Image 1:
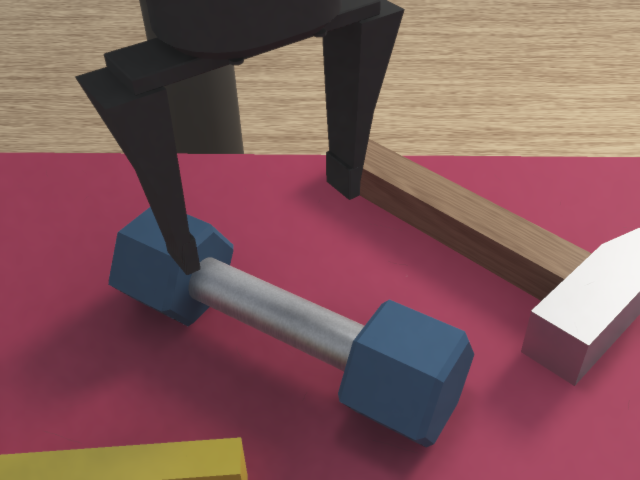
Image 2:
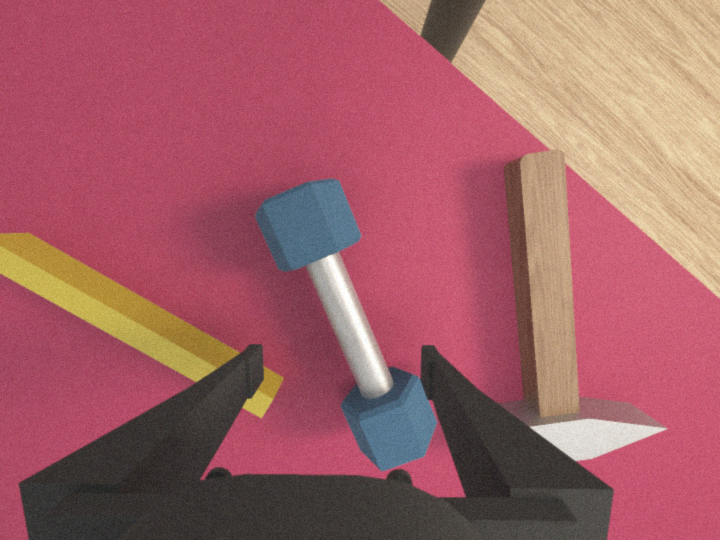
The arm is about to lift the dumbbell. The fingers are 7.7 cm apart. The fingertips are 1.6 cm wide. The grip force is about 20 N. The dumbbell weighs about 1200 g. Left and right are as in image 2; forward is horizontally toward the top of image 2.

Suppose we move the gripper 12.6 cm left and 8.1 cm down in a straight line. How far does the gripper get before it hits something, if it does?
About 10.4 cm
